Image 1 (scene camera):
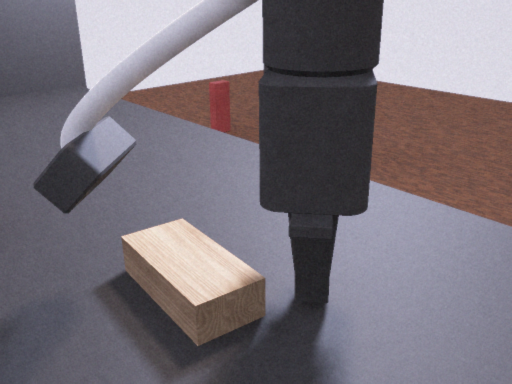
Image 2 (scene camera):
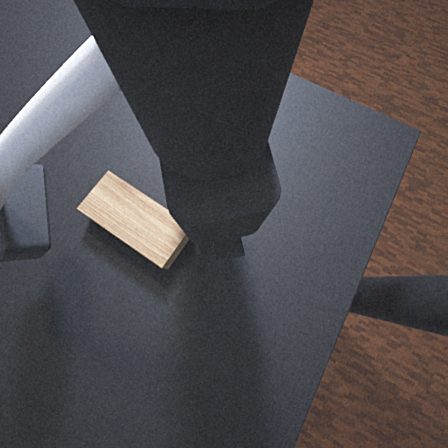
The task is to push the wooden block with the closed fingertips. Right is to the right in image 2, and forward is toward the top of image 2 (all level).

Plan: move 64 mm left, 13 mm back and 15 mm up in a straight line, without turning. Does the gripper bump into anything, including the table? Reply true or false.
true
